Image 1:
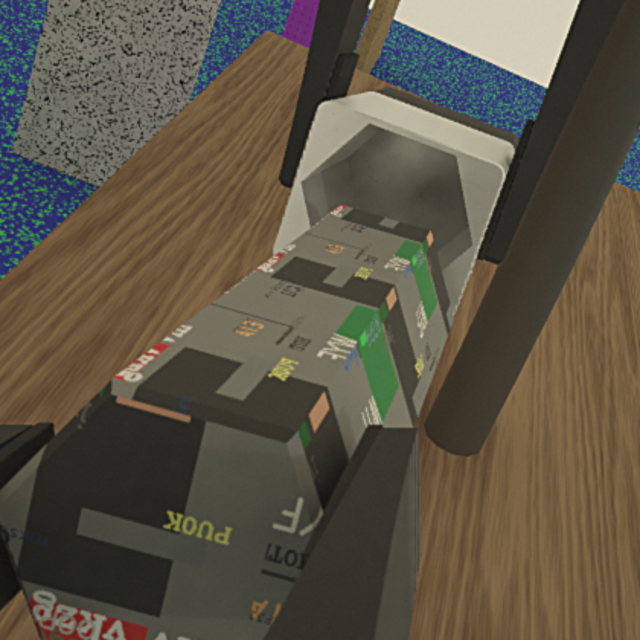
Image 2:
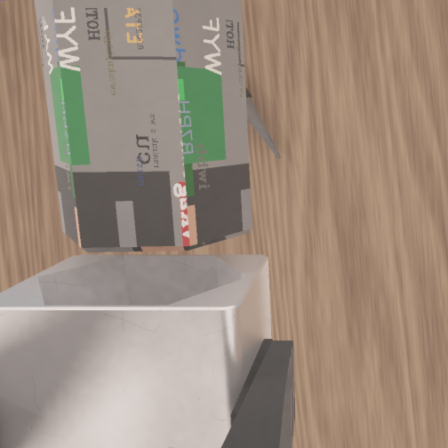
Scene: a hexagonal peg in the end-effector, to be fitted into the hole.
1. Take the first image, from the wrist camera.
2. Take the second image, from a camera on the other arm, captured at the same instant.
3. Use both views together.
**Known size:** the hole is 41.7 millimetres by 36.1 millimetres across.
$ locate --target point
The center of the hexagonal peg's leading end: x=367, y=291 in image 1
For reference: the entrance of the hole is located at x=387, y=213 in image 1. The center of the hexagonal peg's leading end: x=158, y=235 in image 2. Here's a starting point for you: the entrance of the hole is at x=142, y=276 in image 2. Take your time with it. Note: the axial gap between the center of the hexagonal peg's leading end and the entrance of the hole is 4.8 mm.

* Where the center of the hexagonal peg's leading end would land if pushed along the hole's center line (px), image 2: x=160, y=256

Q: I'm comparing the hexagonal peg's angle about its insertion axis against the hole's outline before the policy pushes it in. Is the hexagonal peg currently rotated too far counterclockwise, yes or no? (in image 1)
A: Yes.

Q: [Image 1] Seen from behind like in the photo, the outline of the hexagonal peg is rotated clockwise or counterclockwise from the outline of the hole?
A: counterclockwise

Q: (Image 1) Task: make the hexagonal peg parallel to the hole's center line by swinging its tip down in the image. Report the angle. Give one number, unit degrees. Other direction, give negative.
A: 0

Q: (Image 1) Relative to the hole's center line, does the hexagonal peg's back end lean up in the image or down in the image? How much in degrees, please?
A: 0°

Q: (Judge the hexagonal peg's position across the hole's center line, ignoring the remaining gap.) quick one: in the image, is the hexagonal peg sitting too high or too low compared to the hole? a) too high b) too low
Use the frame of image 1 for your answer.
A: b
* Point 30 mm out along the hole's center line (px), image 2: x=128, y=121
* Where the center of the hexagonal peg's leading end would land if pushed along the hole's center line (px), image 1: x=370, y=287
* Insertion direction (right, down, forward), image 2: [0.00, 0.97, 0.25]

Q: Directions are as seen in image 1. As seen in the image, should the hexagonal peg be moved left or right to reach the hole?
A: Right

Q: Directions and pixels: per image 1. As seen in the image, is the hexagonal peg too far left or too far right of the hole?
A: Too far left
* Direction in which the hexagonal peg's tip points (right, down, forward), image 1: [0.02, -0.21, 0.98]
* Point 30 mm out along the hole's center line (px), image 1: x=363, y=236
